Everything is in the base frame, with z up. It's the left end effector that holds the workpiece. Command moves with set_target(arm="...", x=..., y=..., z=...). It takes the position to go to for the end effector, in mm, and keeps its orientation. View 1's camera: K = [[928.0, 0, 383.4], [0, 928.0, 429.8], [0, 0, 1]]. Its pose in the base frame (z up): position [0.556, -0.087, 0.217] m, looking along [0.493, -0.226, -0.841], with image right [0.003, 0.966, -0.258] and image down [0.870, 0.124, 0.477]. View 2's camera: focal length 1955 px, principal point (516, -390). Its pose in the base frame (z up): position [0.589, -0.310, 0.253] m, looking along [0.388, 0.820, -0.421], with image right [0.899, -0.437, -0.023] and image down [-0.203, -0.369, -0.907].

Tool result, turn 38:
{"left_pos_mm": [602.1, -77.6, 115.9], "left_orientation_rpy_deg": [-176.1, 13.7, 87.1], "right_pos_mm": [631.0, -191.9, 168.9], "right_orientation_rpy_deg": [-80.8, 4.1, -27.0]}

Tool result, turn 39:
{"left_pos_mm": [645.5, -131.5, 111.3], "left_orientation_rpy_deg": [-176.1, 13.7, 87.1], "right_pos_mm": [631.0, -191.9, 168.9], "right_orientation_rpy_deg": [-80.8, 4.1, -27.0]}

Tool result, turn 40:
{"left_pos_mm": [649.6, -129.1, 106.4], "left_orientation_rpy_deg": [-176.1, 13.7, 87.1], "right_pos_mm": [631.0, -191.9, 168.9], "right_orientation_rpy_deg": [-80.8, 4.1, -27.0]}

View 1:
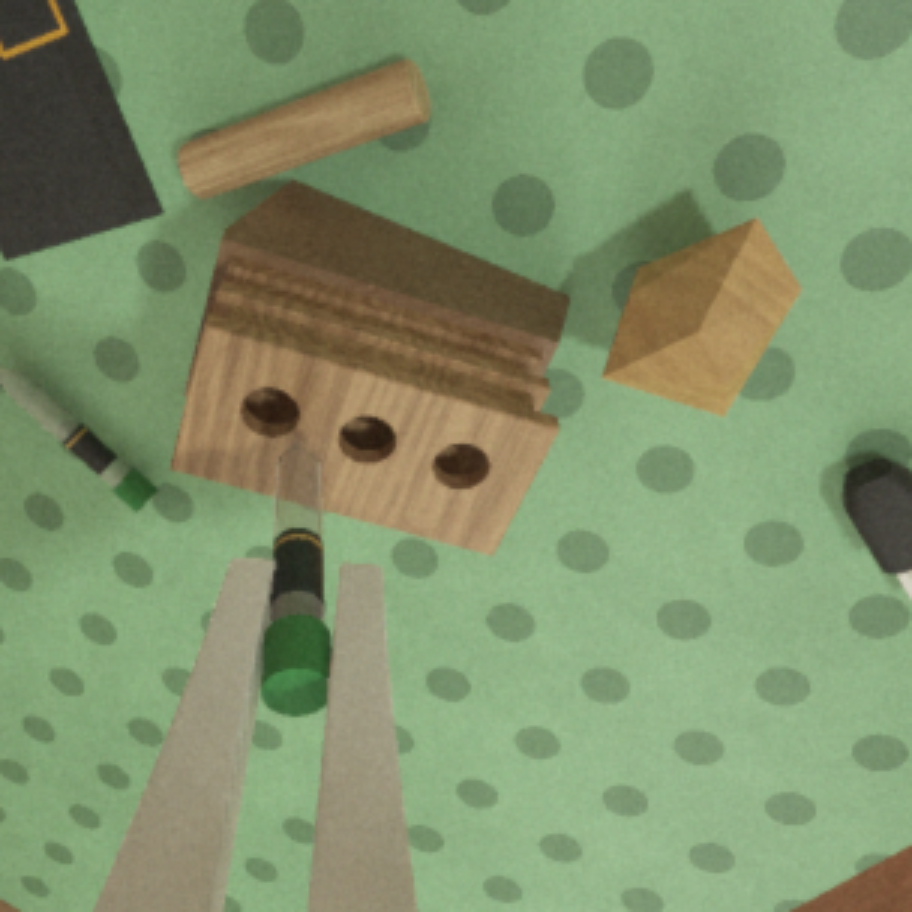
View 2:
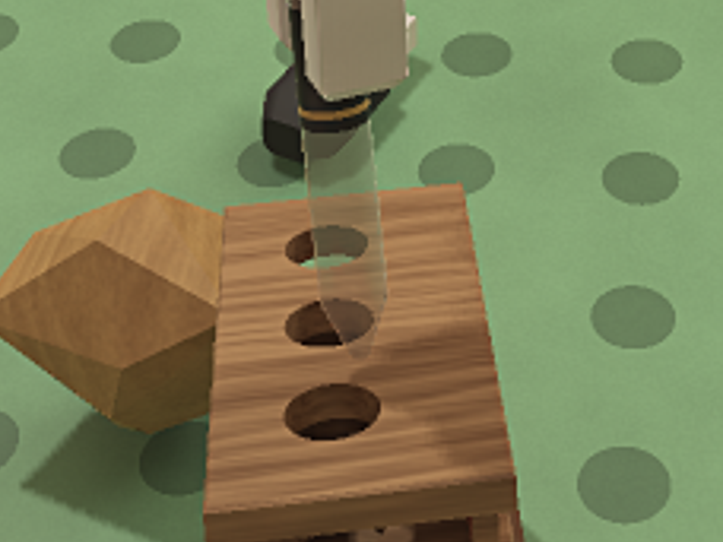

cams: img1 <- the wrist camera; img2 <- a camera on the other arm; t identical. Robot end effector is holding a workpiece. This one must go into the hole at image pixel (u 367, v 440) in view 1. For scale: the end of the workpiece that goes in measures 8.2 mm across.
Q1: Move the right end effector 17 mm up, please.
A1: set_target(arm="right", x=631.0, y=-191.9, z=185.9)
